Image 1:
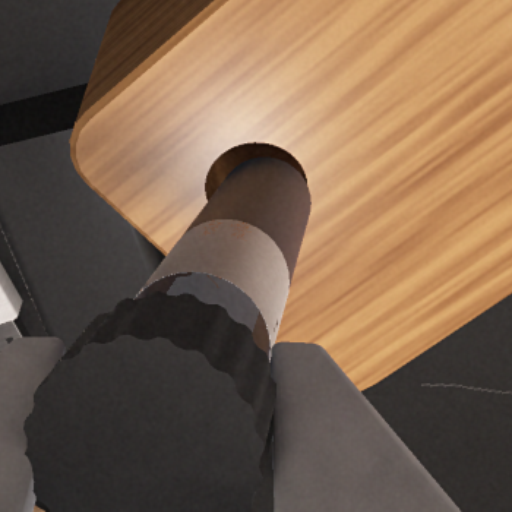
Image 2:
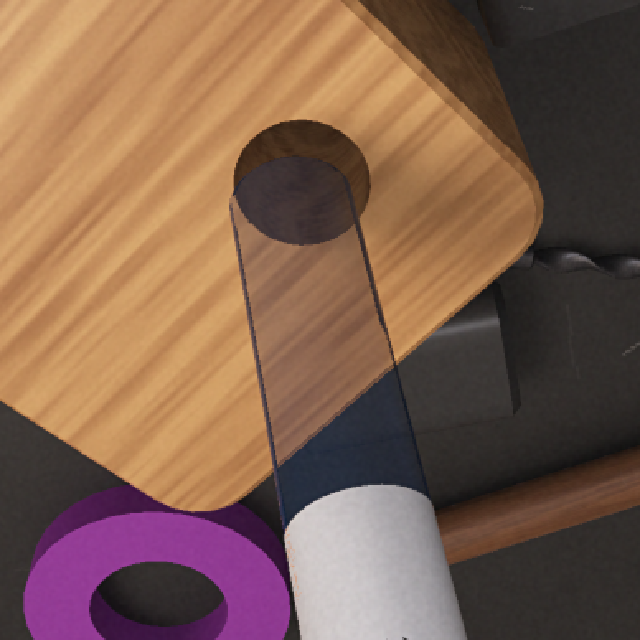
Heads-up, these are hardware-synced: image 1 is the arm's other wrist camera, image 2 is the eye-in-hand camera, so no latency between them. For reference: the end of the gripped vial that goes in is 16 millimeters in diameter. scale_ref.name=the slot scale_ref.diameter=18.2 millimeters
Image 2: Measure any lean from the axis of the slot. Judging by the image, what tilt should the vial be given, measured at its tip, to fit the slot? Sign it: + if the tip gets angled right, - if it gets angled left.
8°
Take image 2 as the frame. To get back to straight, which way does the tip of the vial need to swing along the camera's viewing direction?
Away from the camera
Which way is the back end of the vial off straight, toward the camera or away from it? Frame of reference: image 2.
Away from the camera, by 18°.
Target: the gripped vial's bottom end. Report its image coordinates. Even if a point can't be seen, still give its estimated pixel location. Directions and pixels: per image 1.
(265, 201)
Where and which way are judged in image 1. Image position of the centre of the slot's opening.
(256, 188)
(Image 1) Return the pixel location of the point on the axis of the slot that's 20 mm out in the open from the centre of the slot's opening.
(257, 249)
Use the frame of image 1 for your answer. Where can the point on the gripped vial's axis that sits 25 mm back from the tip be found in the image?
(249, 234)
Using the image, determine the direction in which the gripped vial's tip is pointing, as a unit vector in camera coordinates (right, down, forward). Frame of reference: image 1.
[0.13, -0.16, 0.98]
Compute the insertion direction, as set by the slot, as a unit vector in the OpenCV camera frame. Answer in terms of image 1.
[0.01, -0.47, 0.88]
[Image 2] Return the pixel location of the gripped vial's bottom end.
(290, 198)
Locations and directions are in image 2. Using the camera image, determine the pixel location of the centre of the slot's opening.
(302, 184)
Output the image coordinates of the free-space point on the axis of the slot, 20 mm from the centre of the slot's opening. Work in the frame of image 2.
(303, 256)
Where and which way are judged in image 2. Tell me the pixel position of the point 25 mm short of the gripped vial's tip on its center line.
(321, 345)
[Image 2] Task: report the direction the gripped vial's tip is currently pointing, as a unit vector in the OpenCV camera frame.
[-0.22, -0.79, 0.58]
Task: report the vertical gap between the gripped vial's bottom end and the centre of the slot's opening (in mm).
4.4
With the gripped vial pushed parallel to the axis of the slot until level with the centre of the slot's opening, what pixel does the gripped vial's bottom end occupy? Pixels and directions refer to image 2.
(290, 183)
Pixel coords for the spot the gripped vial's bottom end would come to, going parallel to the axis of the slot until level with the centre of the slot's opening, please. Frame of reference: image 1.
(265, 189)
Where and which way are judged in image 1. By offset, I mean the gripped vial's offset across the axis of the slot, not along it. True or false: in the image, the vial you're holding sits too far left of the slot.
False
